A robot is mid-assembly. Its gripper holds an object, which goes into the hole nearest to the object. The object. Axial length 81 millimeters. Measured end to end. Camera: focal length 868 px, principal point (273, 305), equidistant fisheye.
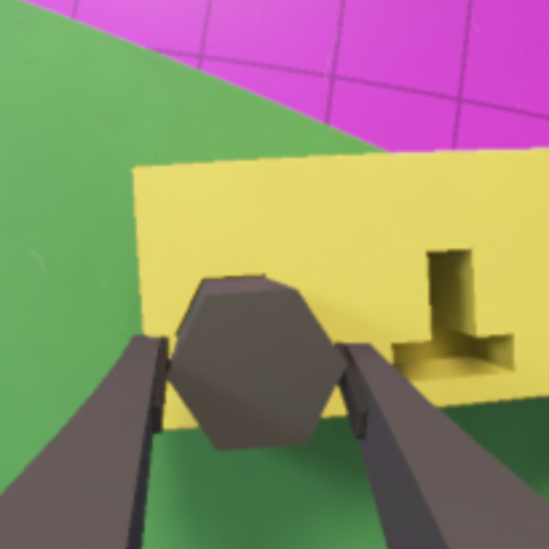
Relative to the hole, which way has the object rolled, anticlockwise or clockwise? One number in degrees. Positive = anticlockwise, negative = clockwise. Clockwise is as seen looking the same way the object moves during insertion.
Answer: 0
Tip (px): (237, 330)
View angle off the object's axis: 6°
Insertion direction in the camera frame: [-0.09, -0.06, 0.99]
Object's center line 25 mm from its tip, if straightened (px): (242, 340)
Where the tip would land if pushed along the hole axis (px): (237, 330)
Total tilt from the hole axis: 0°
